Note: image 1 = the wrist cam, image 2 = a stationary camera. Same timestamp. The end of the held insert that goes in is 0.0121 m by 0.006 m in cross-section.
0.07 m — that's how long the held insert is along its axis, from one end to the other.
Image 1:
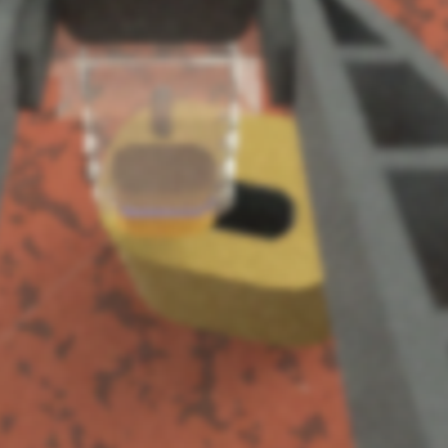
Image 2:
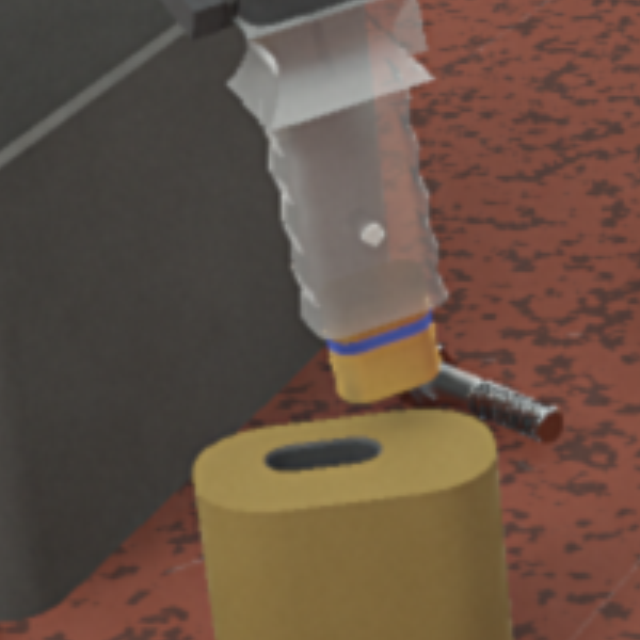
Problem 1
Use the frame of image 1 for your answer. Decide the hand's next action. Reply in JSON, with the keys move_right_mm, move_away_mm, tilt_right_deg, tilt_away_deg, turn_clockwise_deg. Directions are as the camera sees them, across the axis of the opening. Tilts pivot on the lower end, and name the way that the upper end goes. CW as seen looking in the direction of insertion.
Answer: {"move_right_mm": 9.7, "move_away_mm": -0.1, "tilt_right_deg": -7, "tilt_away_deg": -3, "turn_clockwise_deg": 15}
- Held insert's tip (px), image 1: (164, 214)
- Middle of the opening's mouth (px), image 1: (245, 208)
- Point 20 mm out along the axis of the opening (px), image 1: (232, 148)
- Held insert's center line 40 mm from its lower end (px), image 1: (159, 42)
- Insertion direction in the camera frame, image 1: [0.11, 0.51, 0.85]
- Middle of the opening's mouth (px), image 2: (323, 454)
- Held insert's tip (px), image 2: (390, 381)
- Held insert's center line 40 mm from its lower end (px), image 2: (326, 62)
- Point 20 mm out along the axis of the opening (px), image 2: (304, 290)
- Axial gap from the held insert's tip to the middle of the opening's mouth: 5.8 mm
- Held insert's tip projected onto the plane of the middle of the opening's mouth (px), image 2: (395, 427)
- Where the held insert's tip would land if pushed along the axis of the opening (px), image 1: (170, 229)

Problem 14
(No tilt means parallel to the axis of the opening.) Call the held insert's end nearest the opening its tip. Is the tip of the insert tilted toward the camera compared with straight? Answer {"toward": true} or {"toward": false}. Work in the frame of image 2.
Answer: {"toward": false}

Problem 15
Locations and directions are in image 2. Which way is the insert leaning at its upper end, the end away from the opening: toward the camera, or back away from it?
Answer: Toward the camera
